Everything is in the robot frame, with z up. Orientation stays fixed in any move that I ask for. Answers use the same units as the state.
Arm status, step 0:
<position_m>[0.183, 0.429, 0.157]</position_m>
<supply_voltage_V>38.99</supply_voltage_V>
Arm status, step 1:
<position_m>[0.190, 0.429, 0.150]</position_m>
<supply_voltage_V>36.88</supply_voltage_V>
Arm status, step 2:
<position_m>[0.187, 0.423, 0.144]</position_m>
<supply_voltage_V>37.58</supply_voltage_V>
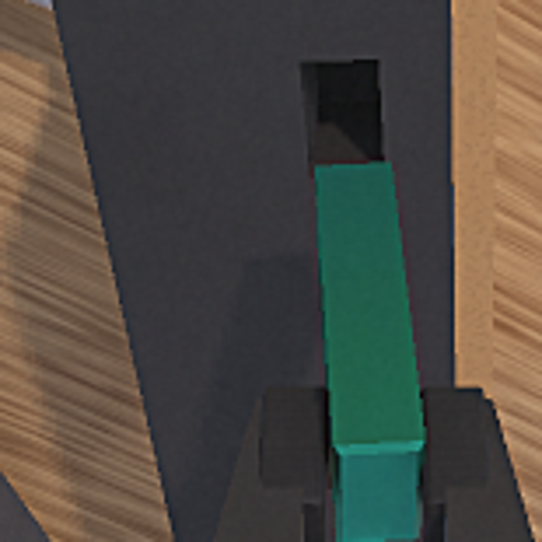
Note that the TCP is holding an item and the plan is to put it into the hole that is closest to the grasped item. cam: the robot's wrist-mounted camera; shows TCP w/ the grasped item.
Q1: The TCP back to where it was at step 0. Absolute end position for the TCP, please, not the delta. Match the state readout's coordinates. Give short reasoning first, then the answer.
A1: Now at [0.187, 0.423, 0.144]
Move by [-0.004, 0.006, 0.013]
x: 0.187 - 0.004 = 0.183
y: 0.423 + 0.006 = 0.429
z: 0.144 + 0.013 = 0.157
Final answer: [0.183, 0.429, 0.157]

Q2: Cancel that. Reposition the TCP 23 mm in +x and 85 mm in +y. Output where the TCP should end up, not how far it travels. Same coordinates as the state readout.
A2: [0.210, 0.508, 0.144]

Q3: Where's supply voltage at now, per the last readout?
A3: 37.58 V
